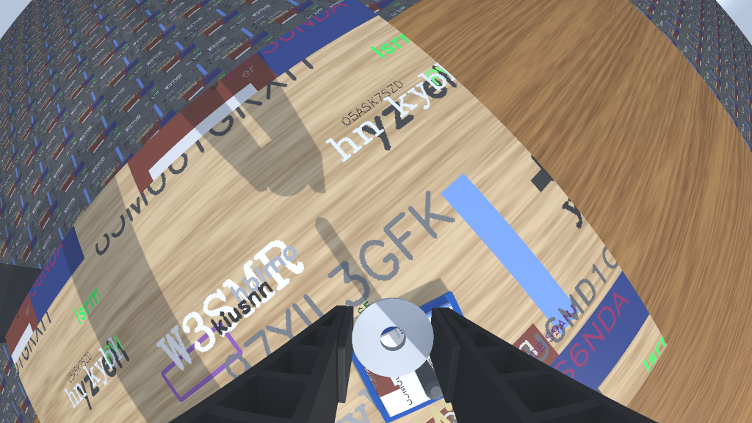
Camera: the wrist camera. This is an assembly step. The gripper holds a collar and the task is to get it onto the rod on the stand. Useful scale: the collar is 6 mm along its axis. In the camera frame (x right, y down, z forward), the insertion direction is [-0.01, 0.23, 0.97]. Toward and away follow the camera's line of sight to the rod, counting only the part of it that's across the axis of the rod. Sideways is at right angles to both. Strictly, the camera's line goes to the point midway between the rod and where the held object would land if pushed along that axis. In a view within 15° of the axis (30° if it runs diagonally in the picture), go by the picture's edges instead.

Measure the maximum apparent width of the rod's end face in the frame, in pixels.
12
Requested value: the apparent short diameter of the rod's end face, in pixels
10
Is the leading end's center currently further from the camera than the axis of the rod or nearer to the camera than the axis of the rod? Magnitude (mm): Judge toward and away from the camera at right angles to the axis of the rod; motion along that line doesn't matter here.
28 mm nearer
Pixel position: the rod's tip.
[436, 391]
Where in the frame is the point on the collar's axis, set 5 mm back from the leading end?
[392, 338]
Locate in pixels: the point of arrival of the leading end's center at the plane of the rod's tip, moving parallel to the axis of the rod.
[391, 334]
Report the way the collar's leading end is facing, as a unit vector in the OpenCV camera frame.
[-0.01, 0.23, 0.97]
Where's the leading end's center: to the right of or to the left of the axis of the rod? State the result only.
Left
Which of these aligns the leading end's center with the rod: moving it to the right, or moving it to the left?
Right
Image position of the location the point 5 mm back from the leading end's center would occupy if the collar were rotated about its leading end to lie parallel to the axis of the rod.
[392, 338]
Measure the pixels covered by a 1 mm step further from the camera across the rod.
2.4
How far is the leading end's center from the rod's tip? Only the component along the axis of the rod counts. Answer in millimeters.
3 mm
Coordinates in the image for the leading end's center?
[391, 335]
